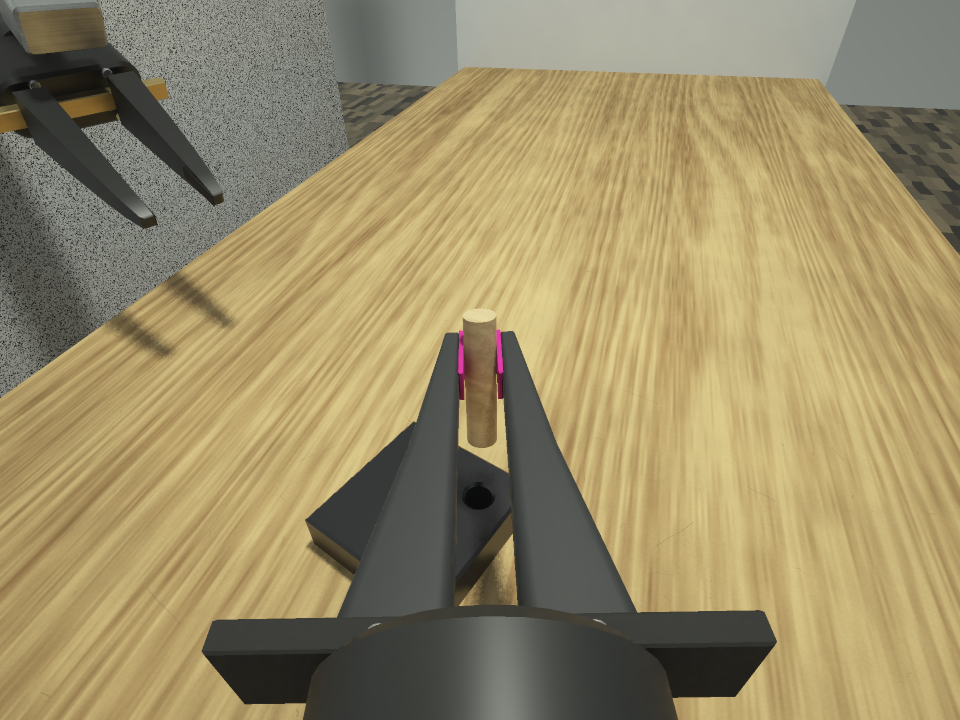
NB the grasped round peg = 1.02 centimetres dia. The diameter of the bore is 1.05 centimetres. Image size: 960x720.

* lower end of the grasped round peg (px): (482, 438)
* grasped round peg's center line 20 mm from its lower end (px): (481, 388)
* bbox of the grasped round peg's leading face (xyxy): [467, 429, 497, 448]
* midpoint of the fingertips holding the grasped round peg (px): (480, 342)
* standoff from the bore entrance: 0.032 m
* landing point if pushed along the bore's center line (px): (483, 495)

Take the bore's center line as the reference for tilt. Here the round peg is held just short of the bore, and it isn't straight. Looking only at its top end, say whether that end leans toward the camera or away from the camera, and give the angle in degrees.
Away from the camera, 11°

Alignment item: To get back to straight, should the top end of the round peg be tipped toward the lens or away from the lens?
The top end should be tipped 11° toward the lens.

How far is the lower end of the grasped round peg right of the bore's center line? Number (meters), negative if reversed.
+0.002

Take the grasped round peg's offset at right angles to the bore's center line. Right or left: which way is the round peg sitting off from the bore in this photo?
right
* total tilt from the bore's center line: 11°
